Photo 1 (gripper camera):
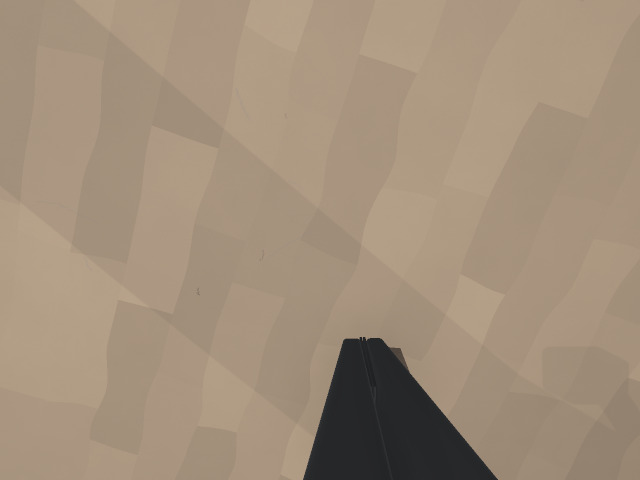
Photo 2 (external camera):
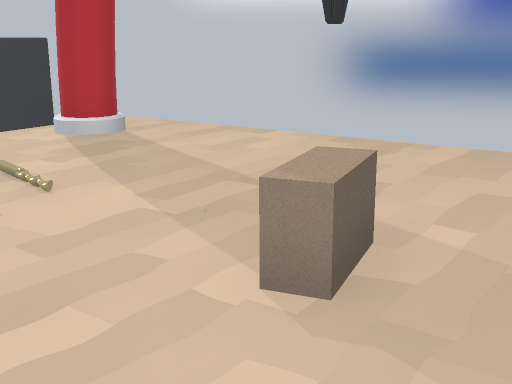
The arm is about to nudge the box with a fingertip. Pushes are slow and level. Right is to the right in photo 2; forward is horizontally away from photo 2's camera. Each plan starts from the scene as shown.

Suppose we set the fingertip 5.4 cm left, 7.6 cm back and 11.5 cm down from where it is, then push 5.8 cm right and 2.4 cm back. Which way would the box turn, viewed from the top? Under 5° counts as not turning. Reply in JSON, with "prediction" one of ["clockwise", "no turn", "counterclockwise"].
{"prediction": "clockwise"}

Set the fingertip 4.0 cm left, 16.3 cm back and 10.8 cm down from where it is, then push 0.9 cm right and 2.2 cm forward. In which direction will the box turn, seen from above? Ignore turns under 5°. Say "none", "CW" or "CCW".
none

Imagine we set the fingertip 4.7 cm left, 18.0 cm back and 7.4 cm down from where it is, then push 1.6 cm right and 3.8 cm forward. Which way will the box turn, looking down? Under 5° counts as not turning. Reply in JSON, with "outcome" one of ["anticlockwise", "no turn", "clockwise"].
{"outcome": "no turn"}

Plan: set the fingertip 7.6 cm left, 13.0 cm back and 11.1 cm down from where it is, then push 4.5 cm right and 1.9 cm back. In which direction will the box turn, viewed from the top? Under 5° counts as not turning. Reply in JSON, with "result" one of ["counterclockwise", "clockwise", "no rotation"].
{"result": "counterclockwise"}

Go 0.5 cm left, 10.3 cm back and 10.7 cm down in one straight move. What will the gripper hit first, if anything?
The box

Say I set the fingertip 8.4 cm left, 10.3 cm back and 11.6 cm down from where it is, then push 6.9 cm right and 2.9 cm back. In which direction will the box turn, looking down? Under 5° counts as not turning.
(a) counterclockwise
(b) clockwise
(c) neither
a
